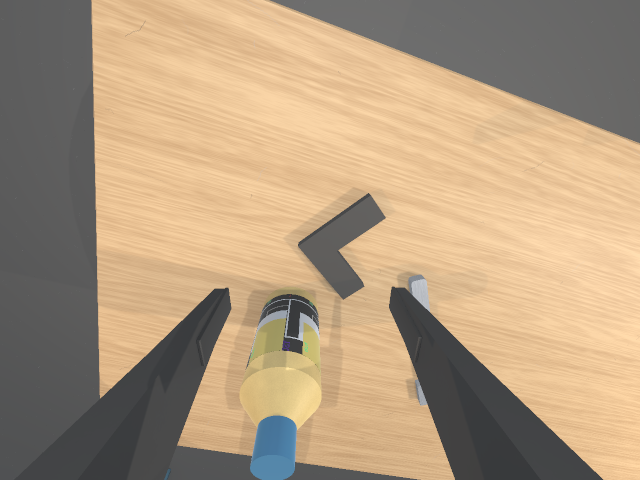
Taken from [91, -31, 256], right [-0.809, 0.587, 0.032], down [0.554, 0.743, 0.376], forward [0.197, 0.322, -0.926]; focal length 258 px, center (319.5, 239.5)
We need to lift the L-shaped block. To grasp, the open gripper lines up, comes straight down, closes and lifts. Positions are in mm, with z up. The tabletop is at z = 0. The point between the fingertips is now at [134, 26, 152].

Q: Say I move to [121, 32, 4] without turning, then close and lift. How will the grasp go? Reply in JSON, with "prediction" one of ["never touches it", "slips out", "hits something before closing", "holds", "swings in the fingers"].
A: {"prediction": "hits something before closing"}

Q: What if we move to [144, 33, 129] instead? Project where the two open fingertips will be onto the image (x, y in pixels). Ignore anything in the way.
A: [238, 290] and [370, 289]

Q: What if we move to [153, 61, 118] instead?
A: [260, 317] and [376, 316]

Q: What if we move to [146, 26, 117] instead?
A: [232, 274] and [357, 274]

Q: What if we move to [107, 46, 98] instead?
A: [304, 249] and [416, 249]

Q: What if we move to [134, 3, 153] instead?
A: [193, 264] and [365, 263]

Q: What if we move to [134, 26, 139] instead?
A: [237, 283] and [382, 282]

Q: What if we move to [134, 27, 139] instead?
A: [238, 283] and [383, 282]

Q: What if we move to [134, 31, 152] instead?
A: [237, 305] and [395, 303]
